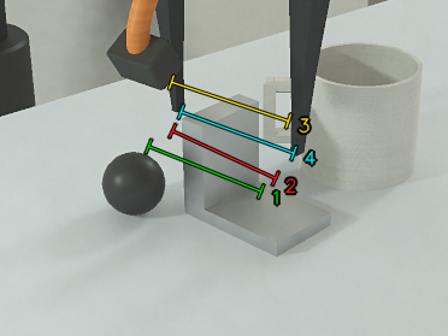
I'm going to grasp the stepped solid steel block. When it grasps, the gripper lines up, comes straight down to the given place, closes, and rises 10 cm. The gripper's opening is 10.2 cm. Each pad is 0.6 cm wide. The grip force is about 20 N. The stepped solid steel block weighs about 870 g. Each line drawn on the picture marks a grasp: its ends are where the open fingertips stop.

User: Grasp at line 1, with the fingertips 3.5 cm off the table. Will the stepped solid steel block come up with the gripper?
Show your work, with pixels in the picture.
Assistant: Open fingertips: (148, 146) and (260, 191)
Way in: clear.
The fingers overlap it by 3.6 cm from their tips.
Width at the pads: 1.9 cm
Once gripped, the pads press on it head-on.
Weight: about 870 g
Center of mass: (236, 176), 2.3 cm horizontally from the middle of where it's gripped
The pads can hold that.
Answer: Yes.
